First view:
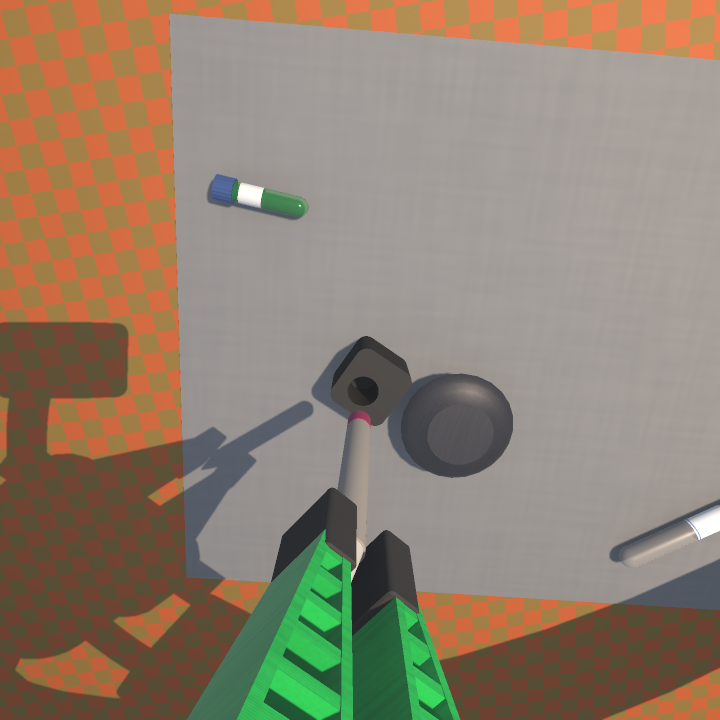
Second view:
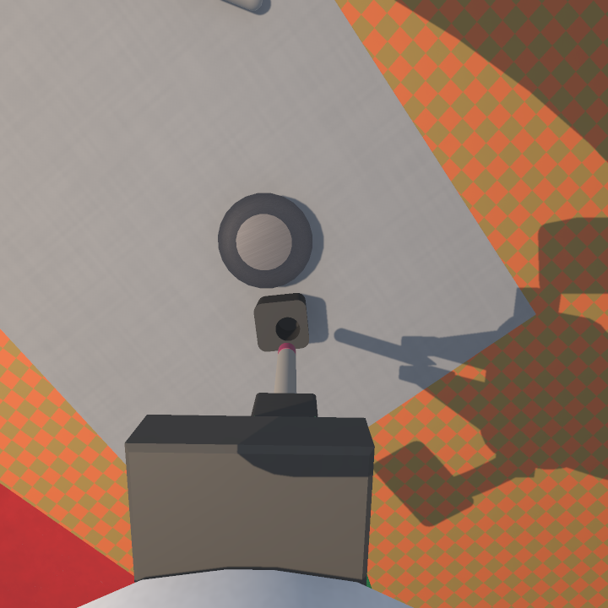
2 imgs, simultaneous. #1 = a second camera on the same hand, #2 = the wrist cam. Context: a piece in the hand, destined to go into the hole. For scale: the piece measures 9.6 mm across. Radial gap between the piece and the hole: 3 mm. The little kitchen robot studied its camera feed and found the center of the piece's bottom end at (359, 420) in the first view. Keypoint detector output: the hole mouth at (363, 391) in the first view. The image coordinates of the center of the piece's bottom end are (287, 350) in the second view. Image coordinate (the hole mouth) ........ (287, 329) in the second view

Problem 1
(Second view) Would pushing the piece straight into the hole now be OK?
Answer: Yes. It's lined up and straight, so guide it straight in.
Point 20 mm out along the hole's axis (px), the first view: (363, 406)
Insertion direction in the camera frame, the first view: [0.00, -0.28, 0.96]
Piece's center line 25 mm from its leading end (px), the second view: (286, 368)
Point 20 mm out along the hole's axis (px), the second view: (286, 338)
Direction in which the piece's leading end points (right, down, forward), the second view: [-0.03, -0.23, 0.97]
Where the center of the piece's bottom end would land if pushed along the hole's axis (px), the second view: (288, 331)
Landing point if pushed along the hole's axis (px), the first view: (359, 390)
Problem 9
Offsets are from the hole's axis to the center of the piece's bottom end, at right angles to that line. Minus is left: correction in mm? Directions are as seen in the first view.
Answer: 1.8 mm
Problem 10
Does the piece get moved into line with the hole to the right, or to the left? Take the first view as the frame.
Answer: right
